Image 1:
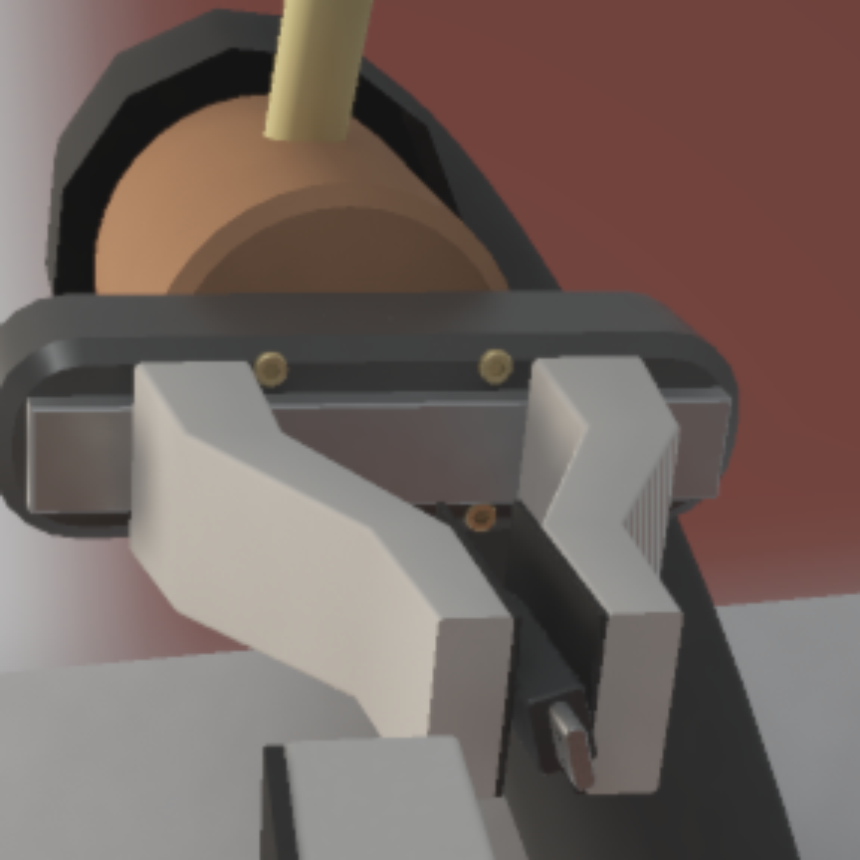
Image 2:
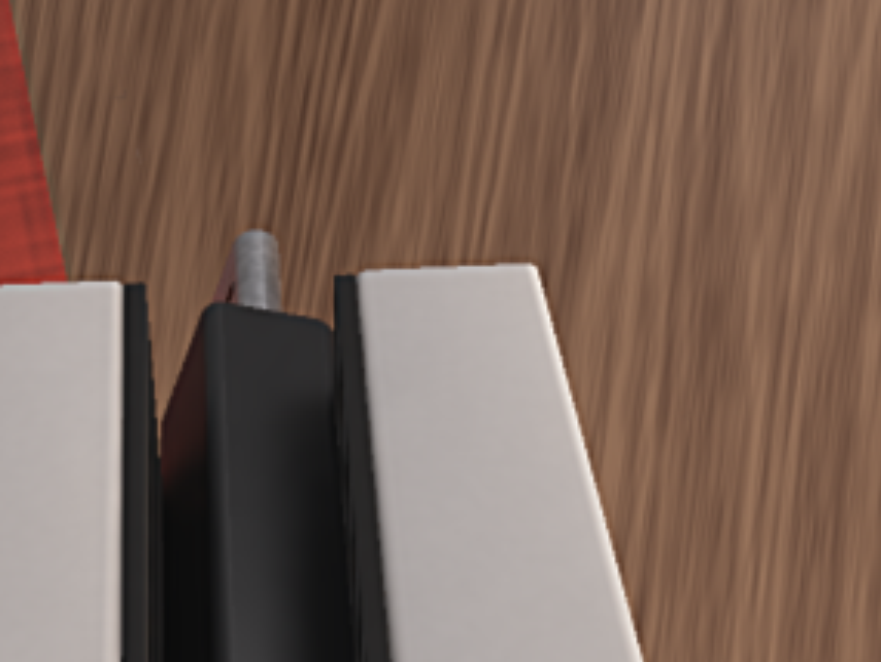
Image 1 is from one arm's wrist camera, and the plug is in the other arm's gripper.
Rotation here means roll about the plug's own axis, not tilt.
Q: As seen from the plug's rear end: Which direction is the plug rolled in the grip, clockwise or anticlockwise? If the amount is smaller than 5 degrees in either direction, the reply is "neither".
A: Clockwise

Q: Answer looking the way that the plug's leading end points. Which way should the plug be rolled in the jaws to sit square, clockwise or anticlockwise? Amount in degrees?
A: 17 degrees anticlockwise

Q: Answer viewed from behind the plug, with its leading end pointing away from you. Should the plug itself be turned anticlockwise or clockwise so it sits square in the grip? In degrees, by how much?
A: 17 degrees anticlockwise

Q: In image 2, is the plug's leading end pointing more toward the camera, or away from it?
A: Away
